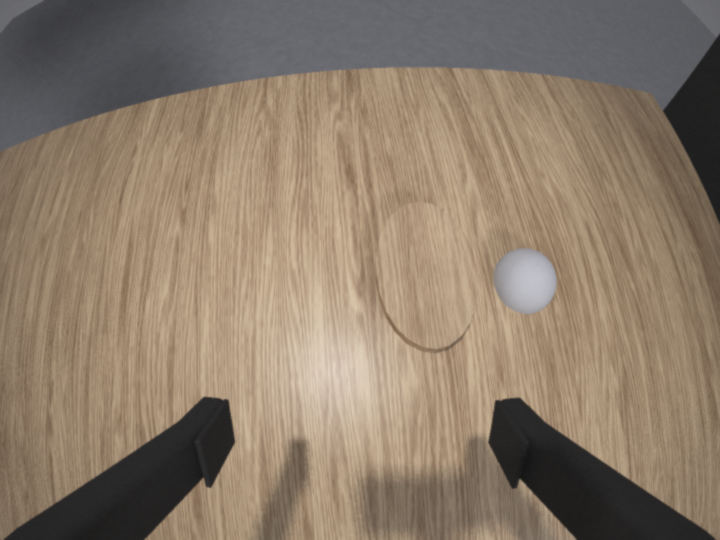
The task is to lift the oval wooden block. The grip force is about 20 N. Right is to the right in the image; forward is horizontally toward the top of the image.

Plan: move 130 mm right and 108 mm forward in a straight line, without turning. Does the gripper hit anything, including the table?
No.
